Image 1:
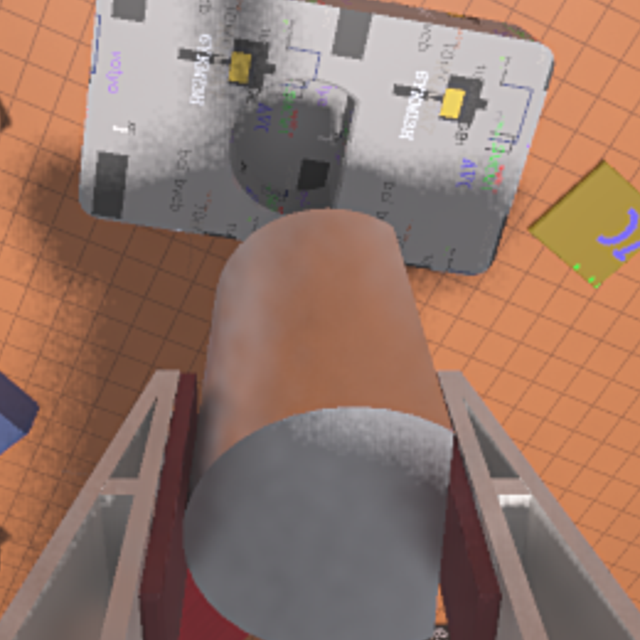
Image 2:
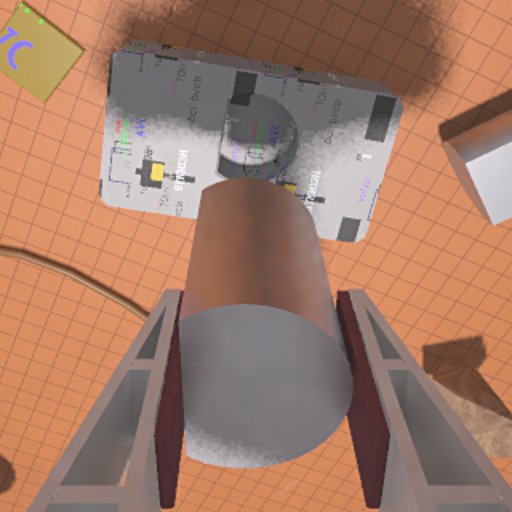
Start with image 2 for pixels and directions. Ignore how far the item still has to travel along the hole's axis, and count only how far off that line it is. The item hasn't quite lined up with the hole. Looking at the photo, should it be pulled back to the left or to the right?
It should be pulled back to the right.

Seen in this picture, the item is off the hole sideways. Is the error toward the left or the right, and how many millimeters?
Toward the left, 2.1 mm

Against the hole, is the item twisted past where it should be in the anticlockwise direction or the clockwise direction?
anticlockwise

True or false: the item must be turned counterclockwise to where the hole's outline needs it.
False
